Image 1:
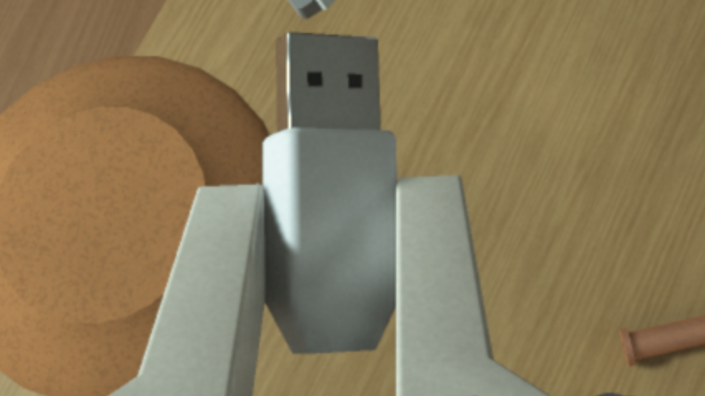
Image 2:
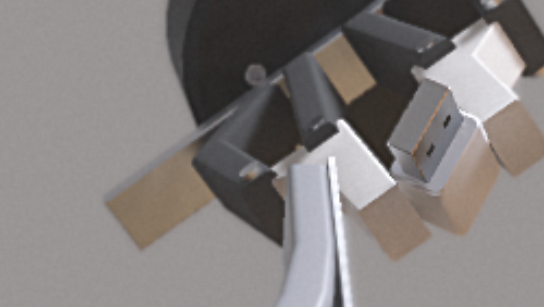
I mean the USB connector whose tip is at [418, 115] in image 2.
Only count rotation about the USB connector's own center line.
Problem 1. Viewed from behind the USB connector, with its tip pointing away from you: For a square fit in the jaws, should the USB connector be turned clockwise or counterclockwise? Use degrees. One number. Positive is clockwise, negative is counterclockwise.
-27

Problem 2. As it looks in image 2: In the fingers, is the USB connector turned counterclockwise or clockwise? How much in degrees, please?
counterclockwise, 27°
